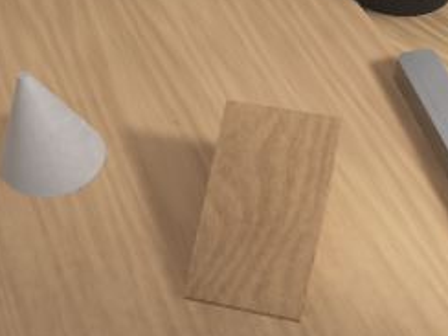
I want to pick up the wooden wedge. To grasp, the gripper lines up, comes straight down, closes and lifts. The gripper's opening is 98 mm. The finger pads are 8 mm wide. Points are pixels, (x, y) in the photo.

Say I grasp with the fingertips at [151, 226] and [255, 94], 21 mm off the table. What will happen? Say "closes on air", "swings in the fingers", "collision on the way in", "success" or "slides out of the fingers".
slides out of the fingers
